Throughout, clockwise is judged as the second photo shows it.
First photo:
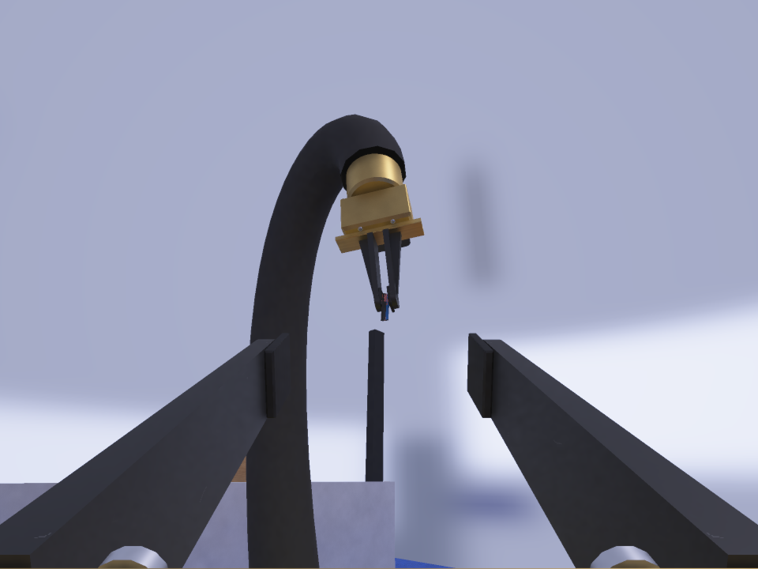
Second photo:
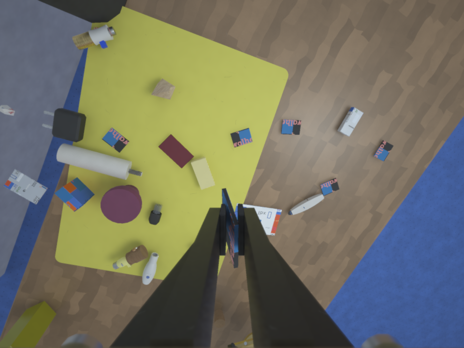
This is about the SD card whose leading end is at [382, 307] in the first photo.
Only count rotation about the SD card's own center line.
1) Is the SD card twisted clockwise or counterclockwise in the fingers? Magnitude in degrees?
14° counterclockwise
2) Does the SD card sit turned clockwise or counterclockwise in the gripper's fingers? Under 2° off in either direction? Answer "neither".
counterclockwise
